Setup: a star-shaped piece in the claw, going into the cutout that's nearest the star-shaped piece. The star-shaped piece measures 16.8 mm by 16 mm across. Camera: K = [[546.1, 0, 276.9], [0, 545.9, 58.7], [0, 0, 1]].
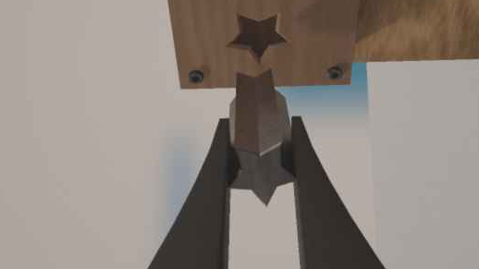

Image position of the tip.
(256, 91)

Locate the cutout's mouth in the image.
(259, 37)

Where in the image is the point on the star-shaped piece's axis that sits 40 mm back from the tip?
(261, 156)

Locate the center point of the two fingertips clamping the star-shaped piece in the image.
(260, 134)

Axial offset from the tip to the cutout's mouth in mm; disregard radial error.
10.9 mm

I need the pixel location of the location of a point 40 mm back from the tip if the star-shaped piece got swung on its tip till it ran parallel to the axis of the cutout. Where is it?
(258, 202)

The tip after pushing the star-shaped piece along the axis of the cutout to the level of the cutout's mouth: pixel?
(256, 68)

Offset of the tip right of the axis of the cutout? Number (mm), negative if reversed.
-1.3

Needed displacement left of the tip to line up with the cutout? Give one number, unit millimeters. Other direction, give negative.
-1.3

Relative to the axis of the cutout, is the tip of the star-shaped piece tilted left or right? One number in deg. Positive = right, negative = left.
-1

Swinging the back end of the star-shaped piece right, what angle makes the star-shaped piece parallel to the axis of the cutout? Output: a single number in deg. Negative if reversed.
-1

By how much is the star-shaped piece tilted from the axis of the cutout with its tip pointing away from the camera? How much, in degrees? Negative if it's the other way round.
20

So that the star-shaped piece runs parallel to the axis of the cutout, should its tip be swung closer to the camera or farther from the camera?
Closer

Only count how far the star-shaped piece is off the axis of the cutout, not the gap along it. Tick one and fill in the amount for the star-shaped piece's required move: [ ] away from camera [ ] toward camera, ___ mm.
Toward camera, 12.3 mm

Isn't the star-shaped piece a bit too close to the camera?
No
